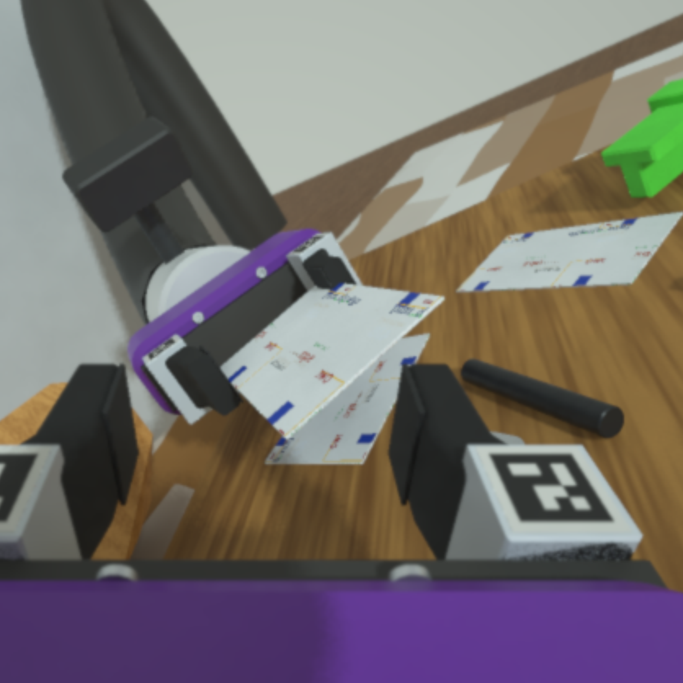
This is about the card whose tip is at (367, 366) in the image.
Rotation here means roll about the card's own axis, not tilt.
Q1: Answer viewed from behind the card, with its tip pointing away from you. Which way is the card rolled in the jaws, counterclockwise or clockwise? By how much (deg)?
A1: clockwise, 5°
